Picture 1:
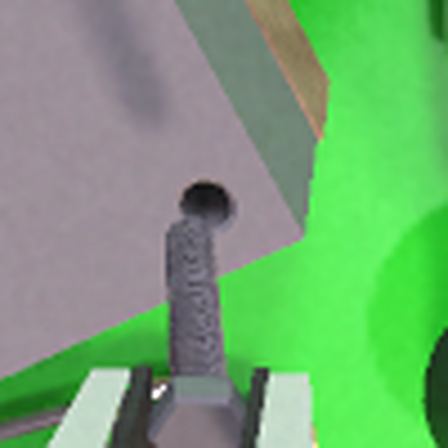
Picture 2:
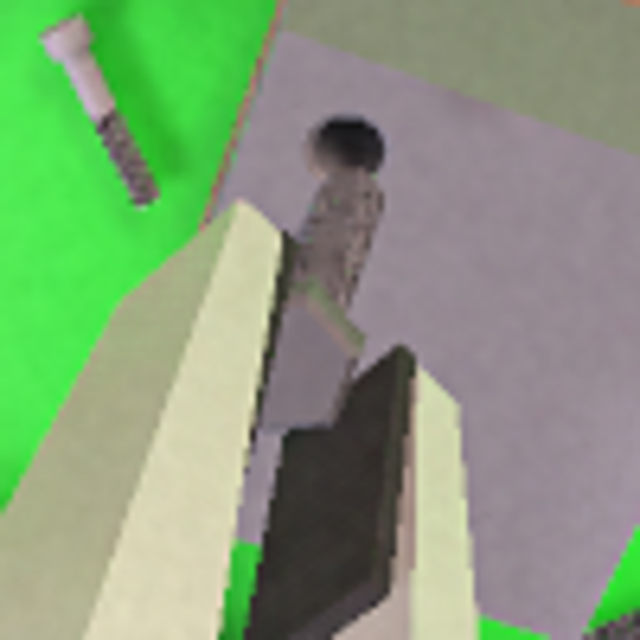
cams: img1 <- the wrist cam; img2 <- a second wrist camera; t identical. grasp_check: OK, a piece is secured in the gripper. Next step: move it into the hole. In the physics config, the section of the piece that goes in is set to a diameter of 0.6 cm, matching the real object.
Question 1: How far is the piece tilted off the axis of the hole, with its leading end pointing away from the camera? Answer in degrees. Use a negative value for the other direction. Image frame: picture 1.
-3
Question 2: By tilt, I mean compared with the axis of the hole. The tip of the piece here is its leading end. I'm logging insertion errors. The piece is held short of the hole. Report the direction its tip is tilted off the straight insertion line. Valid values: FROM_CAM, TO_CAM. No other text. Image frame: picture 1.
TO_CAM
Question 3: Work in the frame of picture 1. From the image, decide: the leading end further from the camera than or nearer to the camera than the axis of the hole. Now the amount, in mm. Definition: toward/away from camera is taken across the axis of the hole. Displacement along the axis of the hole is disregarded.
0.6 mm further
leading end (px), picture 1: [189, 237]
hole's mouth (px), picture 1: [204, 208]
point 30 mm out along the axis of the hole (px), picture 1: [173, 311]
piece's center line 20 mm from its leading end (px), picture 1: [195, 324]
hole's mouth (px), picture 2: [348, 153]
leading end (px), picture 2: [350, 199]
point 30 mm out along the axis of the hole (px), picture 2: [315, 316]
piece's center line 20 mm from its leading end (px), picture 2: [321, 271]
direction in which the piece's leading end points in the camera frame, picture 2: [0.04, -0.27, 0.96]
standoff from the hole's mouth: 8.6 mm
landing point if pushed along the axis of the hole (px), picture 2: [358, 157]
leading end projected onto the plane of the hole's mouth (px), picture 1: [198, 211]
